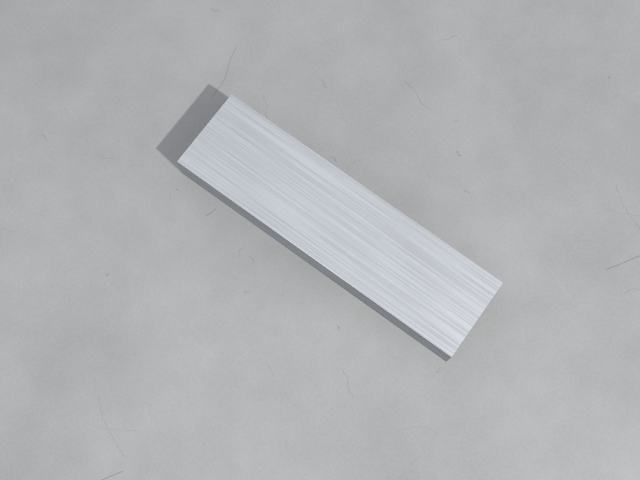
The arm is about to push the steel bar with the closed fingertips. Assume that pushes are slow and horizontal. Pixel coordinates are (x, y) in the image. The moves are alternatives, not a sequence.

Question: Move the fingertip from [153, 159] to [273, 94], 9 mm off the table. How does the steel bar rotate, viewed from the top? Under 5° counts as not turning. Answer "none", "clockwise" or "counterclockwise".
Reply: clockwise

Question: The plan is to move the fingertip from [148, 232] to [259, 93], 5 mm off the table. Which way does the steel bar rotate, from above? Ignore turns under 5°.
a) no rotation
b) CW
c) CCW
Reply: b

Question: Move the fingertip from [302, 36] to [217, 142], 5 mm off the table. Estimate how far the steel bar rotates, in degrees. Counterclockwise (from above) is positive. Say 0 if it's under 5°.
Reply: 16

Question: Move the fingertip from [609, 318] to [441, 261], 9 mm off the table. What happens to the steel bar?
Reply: It slides along with almost no turn.

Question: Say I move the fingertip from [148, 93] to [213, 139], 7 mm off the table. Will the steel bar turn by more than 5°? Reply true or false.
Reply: false

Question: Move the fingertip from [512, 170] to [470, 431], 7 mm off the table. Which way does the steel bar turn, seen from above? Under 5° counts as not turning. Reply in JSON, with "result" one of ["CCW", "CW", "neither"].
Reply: {"result": "CW"}

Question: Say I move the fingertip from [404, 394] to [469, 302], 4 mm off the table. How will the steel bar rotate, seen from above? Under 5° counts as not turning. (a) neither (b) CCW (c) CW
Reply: b

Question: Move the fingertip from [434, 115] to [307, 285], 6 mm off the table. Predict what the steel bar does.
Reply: It slides, and turns clockwise by about 35° (seen from above).

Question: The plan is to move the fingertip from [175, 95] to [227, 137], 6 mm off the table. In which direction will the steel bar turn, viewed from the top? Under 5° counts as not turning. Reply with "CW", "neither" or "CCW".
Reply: neither

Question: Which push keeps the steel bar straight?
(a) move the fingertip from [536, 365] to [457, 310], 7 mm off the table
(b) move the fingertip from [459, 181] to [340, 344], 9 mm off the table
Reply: (a)
